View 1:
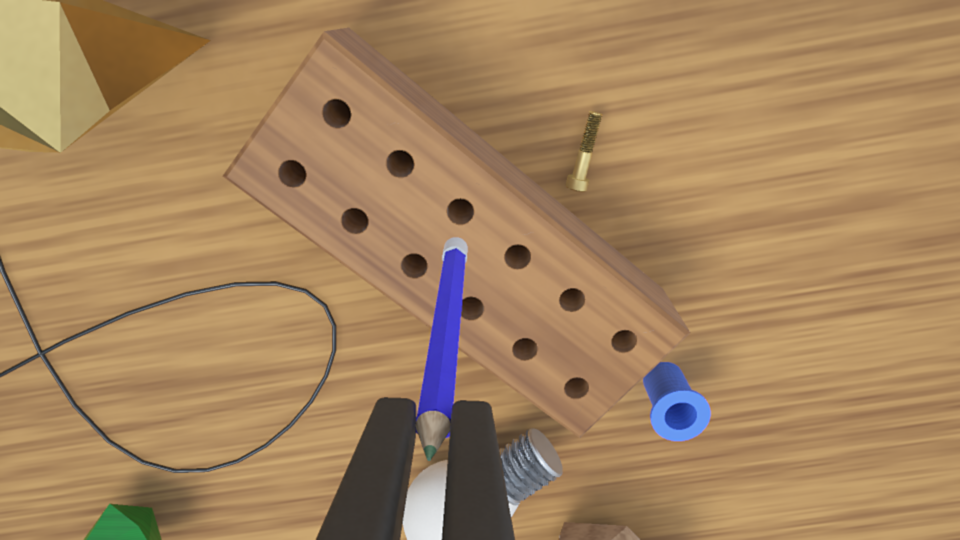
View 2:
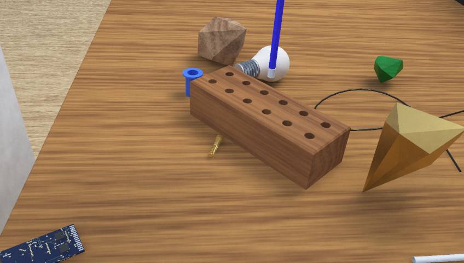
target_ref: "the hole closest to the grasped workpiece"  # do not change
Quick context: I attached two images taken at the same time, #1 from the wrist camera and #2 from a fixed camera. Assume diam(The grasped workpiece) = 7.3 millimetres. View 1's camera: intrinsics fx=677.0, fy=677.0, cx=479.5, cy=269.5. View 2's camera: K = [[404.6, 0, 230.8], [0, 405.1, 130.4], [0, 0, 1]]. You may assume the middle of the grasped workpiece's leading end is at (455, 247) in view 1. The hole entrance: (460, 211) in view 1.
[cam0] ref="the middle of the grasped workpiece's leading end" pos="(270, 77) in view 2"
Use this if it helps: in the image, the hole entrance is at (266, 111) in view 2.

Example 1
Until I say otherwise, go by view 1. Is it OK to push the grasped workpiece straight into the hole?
Yes. It's lined up and straight, so guide it straight in.
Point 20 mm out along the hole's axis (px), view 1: (458, 228)
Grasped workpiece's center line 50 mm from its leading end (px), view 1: (447, 315)
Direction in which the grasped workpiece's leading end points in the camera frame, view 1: [0.01, -0.36, 0.93]
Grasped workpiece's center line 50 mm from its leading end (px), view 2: (277, 28)
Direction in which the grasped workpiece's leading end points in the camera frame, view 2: [-0.05, 0.80, 0.59]
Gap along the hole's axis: 41 mm
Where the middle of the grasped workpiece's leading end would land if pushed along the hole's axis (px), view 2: (266, 111)
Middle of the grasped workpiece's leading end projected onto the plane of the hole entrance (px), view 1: (460, 210)
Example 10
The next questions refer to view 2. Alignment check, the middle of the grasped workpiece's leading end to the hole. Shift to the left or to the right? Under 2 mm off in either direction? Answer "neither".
neither
